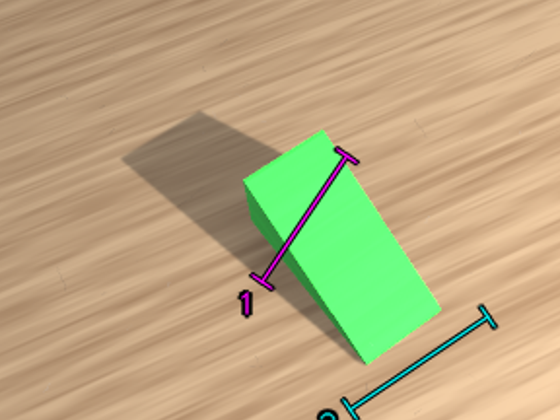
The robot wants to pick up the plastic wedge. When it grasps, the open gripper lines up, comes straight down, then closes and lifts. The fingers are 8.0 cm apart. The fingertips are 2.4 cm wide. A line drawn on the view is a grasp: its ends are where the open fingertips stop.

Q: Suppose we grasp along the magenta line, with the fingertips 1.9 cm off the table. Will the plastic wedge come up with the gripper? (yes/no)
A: yes
